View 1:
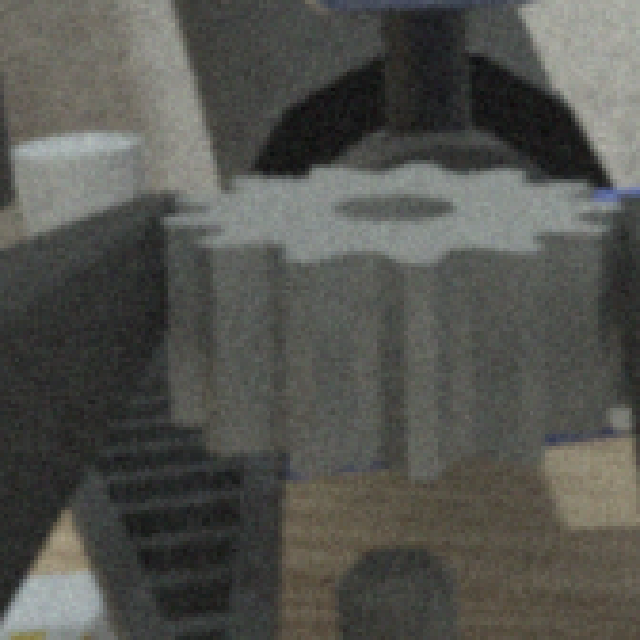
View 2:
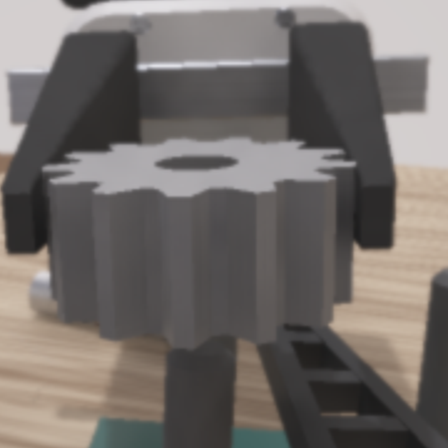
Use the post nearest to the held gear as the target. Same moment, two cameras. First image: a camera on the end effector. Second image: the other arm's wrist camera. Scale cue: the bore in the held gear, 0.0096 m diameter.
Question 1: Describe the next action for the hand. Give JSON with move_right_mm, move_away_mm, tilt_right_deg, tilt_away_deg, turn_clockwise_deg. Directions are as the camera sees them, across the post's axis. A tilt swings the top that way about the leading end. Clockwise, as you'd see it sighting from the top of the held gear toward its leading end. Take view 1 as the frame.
{"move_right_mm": -1.3, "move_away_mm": -8.1, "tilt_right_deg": -4, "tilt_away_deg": 0, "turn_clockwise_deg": 0}
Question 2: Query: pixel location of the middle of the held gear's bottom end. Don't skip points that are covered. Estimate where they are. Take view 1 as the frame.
(396, 400)
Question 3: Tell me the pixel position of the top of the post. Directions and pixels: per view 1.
(393, 561)
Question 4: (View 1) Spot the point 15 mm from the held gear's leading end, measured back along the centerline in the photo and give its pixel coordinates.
(394, 215)
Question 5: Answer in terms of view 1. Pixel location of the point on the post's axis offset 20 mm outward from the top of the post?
(372, 310)
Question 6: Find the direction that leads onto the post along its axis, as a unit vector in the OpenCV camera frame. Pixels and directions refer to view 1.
[0.06, 0.97, 0.25]
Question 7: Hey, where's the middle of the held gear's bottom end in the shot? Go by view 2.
(200, 292)
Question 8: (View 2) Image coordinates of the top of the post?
(201, 347)
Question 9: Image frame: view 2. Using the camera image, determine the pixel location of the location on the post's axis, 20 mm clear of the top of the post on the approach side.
(208, 197)
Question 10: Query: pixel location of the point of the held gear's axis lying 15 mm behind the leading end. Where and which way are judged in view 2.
(196, 168)
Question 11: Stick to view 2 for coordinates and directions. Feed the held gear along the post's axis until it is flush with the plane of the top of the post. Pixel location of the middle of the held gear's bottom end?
(196, 372)
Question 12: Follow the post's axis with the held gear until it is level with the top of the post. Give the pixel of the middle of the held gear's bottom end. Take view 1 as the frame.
(406, 520)
